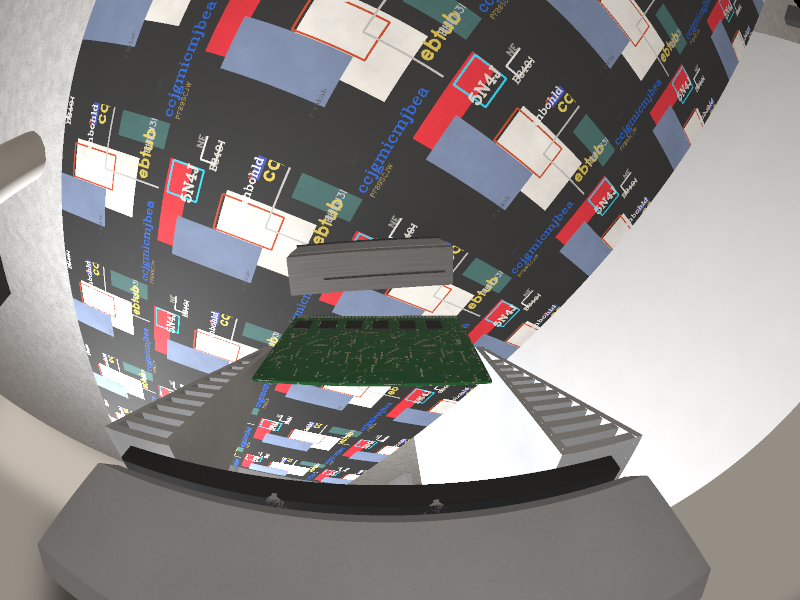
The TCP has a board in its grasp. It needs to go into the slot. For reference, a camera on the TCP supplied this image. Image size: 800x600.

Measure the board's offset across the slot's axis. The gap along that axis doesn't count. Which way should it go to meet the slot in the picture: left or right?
Right
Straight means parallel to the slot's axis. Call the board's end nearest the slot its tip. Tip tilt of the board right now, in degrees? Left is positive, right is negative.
-5°
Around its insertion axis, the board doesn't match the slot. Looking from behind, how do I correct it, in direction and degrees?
Counter-clockwise by 2°
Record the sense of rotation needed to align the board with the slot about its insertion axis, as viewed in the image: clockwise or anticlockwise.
anticlockwise
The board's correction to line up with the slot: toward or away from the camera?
Toward
